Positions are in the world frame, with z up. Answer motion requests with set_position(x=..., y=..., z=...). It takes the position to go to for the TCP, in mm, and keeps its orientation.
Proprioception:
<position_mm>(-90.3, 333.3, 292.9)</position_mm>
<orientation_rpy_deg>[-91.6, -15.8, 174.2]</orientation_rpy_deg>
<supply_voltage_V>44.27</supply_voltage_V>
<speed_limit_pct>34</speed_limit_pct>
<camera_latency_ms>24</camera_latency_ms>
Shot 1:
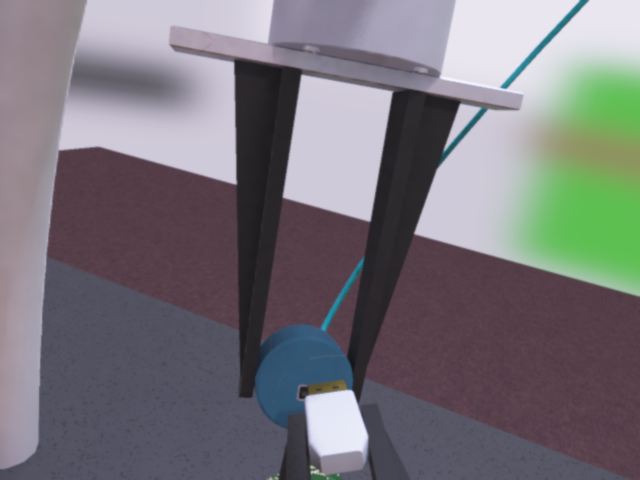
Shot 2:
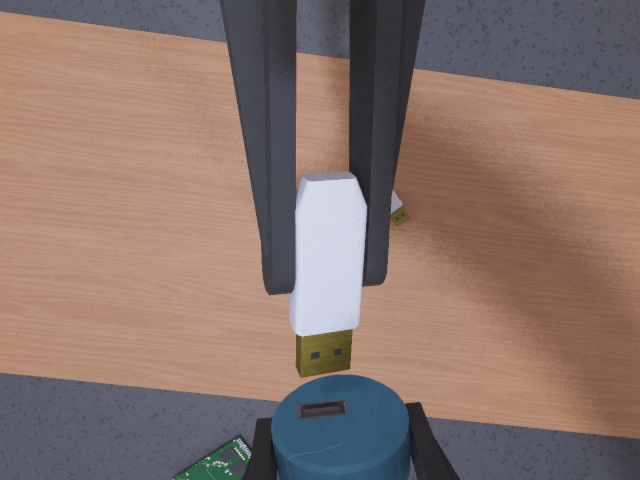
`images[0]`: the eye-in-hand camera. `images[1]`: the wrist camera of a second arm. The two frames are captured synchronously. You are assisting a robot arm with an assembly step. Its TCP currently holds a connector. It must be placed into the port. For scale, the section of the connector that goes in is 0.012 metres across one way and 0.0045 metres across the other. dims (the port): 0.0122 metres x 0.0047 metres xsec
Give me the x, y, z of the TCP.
(-90.3, 333.3, 292.9)
